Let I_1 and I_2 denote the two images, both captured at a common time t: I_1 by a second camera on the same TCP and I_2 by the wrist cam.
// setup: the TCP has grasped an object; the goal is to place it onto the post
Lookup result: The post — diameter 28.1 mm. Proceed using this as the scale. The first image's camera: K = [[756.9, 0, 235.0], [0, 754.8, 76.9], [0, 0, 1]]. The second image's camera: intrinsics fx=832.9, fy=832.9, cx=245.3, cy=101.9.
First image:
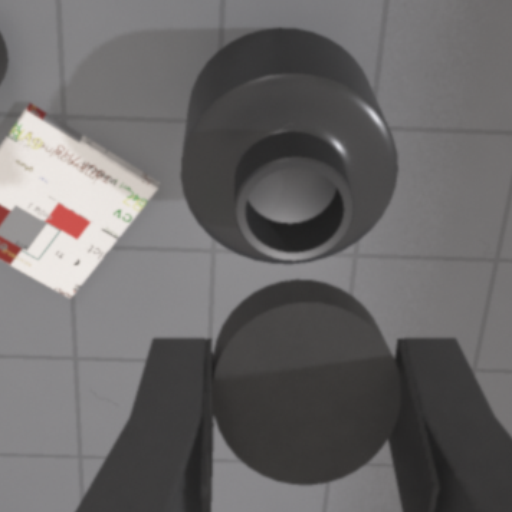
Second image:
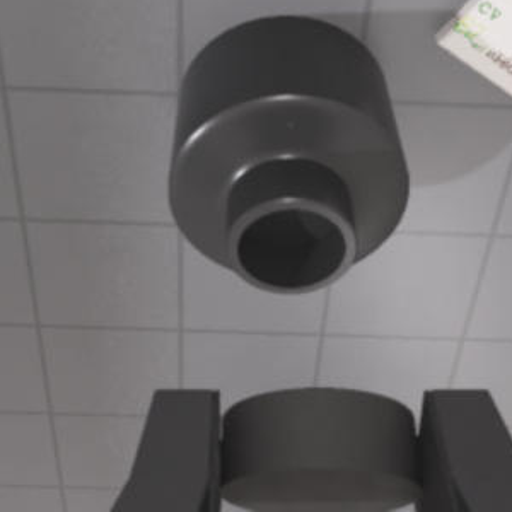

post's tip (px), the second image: [291, 250]
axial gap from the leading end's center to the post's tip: 43.8 mm

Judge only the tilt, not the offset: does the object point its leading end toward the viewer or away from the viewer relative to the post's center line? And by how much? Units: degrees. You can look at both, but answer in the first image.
18° away

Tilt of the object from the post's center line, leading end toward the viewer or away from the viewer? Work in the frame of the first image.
away

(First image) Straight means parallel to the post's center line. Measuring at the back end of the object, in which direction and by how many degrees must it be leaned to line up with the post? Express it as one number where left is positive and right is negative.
+3°

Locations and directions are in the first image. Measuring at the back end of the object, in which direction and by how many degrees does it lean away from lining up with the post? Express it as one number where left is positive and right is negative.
-3°
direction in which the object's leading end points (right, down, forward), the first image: [-0.02, -0.07, 1.00]
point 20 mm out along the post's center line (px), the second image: [295, 324]
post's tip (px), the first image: [294, 211]
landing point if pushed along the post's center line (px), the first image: [284, 227]
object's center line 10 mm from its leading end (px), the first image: [305, 390]
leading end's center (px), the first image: [299, 363]
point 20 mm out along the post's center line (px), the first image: [302, 263]
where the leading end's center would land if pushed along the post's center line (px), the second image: [303, 234]

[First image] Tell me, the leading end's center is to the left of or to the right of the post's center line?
left

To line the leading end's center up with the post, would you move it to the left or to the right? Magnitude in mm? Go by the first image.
2.9 mm right

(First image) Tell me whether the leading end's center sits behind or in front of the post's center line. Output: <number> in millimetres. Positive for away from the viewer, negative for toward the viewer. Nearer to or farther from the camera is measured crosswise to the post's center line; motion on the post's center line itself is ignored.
4.1
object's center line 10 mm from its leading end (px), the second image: [320, 484]
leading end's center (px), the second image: [317, 419]
